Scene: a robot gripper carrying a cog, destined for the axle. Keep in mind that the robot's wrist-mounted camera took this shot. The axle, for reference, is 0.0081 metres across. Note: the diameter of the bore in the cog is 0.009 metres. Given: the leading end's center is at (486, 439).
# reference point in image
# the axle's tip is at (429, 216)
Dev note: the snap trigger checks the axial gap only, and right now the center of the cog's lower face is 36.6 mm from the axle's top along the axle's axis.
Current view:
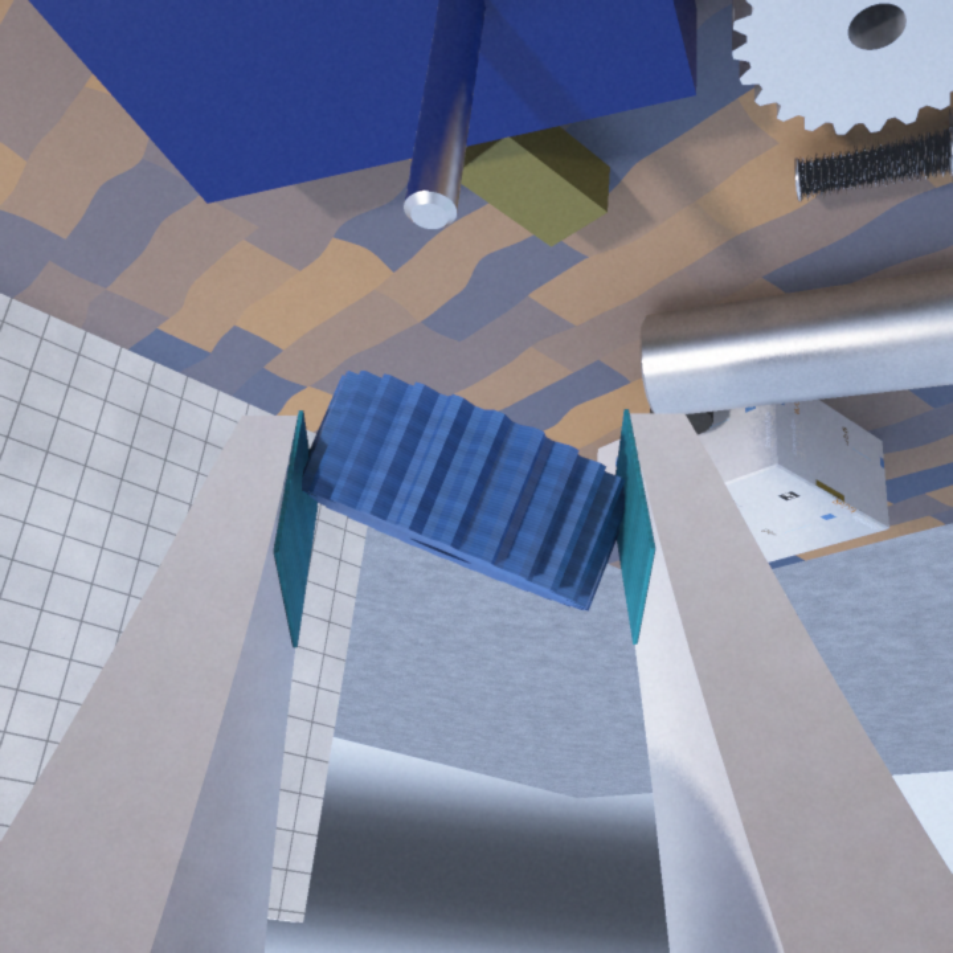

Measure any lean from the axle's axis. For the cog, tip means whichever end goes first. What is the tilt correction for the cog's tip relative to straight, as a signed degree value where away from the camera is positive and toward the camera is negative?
+19°
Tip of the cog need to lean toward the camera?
No
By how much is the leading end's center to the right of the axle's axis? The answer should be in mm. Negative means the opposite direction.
12.3
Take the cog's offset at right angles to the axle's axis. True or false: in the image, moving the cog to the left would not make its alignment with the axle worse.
True
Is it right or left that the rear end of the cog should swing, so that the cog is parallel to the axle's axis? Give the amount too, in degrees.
right, 15°
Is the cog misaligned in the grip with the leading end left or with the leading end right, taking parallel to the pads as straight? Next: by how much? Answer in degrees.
right, 23°
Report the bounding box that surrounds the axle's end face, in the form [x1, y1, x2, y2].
[410, 203, 448, 229]
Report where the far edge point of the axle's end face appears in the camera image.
(428, 228)
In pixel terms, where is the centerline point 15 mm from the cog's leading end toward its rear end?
(444, 541)
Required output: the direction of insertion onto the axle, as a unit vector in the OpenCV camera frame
[0.10, -0.90, 0.43]
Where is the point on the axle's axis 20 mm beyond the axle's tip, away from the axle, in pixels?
(412, 325)
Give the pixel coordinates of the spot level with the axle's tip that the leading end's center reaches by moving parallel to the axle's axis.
(510, 228)
